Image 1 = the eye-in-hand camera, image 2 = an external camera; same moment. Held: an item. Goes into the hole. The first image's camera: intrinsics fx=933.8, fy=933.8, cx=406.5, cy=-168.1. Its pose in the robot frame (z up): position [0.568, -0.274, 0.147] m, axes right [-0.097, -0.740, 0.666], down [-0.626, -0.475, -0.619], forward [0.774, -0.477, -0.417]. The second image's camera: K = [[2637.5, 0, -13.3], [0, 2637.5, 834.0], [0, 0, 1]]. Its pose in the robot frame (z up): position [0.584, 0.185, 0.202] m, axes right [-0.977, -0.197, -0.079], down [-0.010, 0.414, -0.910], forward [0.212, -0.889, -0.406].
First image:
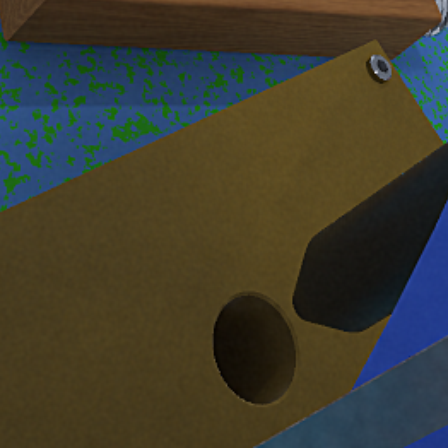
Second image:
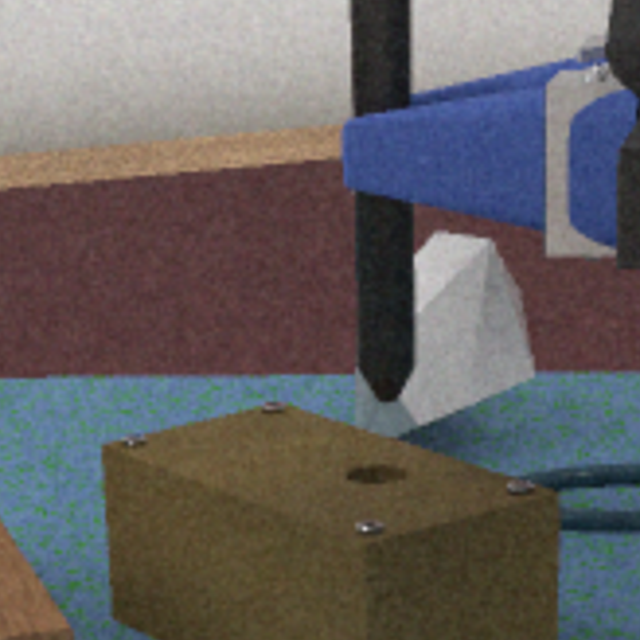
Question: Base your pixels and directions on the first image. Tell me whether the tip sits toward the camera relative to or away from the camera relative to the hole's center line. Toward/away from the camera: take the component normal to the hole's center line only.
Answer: toward
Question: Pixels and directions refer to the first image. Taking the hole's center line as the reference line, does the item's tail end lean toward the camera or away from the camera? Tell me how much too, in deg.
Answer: 0.0°
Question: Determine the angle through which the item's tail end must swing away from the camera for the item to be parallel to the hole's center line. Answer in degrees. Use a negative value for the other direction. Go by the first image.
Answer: 0.0
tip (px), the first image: [305, 303]
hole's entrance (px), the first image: [257, 346]
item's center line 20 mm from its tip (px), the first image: [419, 229]
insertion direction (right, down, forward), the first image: [-0.67, 0.62, 0.42]
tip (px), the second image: [387, 400]
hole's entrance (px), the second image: [378, 473]
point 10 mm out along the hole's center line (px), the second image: [377, 427]
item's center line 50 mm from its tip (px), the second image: [383, 150]
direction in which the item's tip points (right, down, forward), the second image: [0.08, 0.91, 0.41]
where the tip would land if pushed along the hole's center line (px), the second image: [389, 481]
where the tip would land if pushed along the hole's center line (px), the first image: [221, 359]
